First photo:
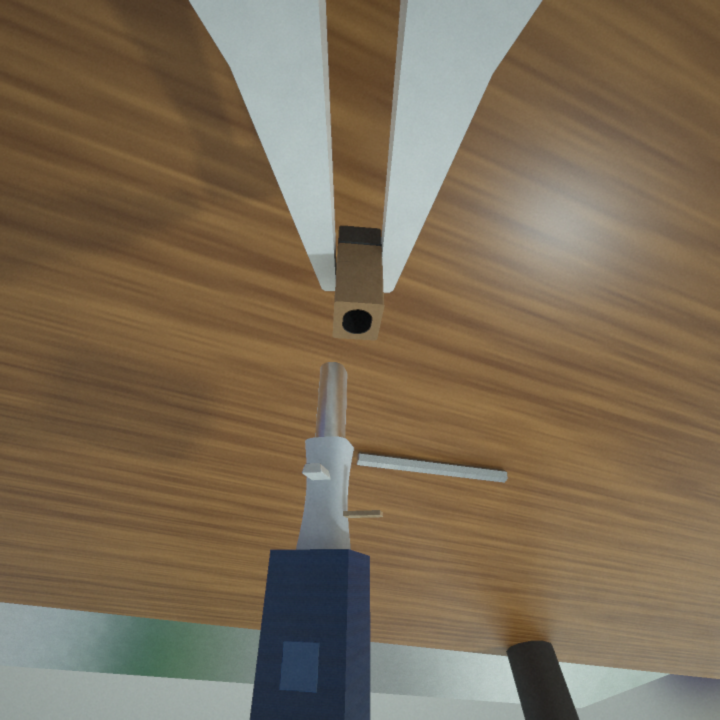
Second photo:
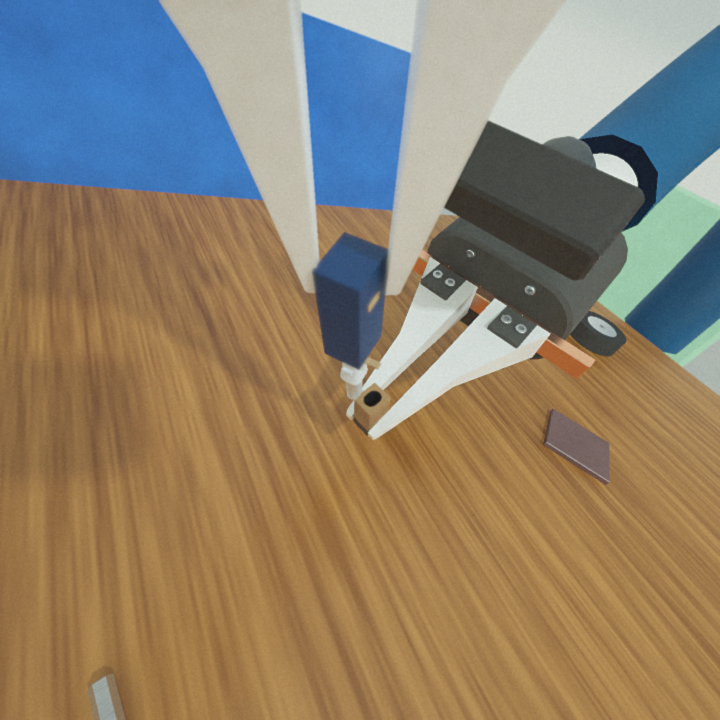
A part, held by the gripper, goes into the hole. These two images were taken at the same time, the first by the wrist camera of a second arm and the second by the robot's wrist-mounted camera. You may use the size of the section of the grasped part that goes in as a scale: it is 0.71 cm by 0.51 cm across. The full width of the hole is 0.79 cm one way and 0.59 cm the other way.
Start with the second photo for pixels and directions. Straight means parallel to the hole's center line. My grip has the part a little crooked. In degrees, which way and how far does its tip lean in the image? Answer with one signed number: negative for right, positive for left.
-1.5°
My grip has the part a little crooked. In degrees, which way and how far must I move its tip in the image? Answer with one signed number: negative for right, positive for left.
1.5°
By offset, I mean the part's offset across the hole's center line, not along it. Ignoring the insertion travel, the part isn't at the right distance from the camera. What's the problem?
It's too close to the camera.
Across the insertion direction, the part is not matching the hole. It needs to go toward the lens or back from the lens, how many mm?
Back from the lens, 2 mm.
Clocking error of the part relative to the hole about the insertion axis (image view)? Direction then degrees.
CCW 19.0 deg
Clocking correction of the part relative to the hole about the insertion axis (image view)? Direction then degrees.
CW 19.0 deg
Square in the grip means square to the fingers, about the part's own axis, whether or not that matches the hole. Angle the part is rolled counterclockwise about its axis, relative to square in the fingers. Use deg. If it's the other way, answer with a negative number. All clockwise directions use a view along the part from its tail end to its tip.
-28.7
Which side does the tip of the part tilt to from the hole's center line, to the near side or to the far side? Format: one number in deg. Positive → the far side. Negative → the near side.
1.6
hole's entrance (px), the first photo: [357, 322]
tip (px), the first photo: [334, 369]
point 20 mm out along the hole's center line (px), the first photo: [355, 409]
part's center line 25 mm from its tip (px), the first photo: [327, 494]
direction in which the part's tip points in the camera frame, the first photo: [0.01, -0.85, 0.52]
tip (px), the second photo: [354, 391]
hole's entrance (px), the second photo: [372, 398]
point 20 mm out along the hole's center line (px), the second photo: [375, 374]
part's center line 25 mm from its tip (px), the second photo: [353, 359]
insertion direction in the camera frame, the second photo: [-0.03, 0.53, 0.85]
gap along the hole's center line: 8 mm
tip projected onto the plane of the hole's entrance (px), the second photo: [354, 400]
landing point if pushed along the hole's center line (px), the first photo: [335, 339]
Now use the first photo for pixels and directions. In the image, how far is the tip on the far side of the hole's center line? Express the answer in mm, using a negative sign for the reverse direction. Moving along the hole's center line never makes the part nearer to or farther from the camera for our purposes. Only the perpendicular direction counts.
6
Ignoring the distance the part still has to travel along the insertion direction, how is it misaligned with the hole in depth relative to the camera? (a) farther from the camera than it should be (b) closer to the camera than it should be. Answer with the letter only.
a
